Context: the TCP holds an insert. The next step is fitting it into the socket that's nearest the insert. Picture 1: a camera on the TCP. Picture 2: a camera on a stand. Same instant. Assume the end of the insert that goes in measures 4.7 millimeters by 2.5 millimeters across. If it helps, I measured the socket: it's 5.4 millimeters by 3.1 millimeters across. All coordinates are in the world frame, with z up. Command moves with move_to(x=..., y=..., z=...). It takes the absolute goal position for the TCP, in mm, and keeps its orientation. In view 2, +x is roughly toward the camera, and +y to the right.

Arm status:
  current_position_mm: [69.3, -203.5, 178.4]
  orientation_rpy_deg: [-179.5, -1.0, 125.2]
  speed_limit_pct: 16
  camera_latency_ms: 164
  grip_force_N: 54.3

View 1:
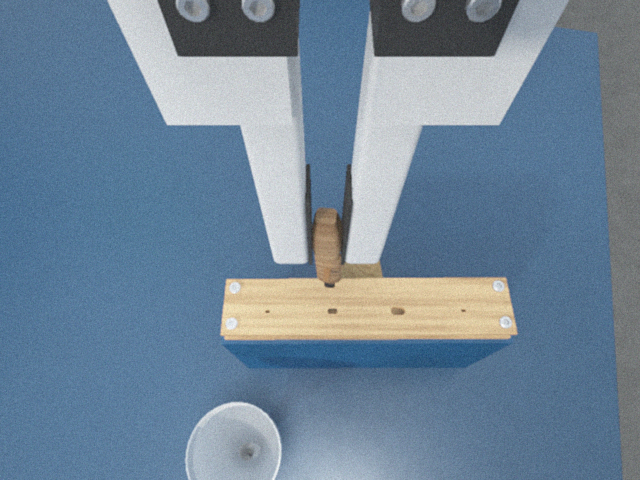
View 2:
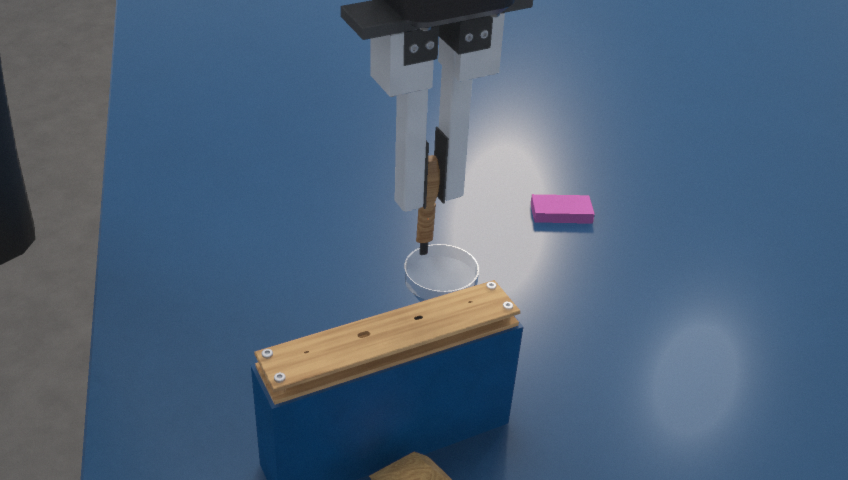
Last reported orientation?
[-179.5, -1.0, 125.2]
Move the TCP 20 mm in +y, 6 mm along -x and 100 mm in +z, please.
move_to(x=63.3, y=-183.5, z=278.4)
